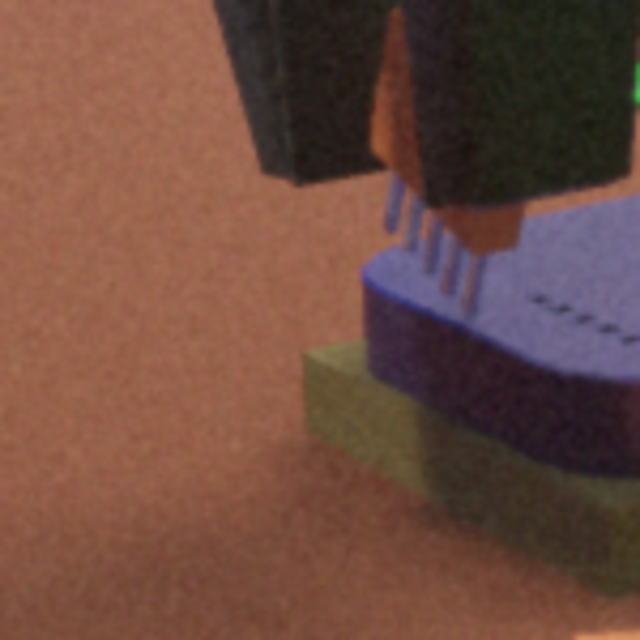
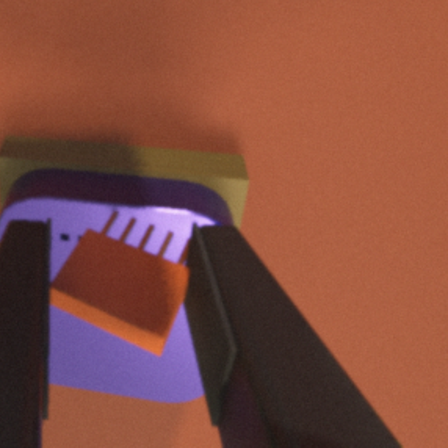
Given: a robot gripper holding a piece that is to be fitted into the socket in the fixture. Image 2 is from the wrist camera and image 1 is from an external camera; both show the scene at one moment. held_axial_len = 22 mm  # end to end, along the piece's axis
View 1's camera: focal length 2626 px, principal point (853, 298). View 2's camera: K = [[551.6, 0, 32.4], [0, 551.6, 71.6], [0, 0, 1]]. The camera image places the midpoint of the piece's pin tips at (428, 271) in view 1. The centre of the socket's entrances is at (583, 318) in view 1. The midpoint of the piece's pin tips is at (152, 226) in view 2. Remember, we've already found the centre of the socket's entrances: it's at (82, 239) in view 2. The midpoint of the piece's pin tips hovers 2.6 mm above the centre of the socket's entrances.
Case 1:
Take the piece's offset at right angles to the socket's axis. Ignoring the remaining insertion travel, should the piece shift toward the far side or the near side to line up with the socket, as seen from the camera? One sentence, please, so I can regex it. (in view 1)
It should shift toward the near side.
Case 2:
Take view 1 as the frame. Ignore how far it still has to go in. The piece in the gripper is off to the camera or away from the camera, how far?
Away from the camera, 6.5 mm.
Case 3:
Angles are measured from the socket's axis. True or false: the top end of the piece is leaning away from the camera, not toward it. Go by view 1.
False
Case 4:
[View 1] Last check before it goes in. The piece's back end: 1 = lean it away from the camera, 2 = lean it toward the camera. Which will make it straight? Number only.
1
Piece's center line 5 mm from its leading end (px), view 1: (436, 225)
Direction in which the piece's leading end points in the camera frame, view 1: [-0.24, 0.82, 0.53]
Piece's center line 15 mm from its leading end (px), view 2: (121, 285)
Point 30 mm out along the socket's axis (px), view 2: (60, 385)
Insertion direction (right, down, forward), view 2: [0.19, -0.47, 0.86]
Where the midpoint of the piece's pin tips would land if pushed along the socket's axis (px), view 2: (152, 216)
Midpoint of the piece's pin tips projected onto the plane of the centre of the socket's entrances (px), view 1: (429, 299)
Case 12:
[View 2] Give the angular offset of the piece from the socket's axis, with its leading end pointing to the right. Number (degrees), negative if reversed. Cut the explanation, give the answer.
19
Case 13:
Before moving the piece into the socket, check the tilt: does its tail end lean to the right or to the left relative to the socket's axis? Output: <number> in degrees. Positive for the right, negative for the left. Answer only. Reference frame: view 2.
-19
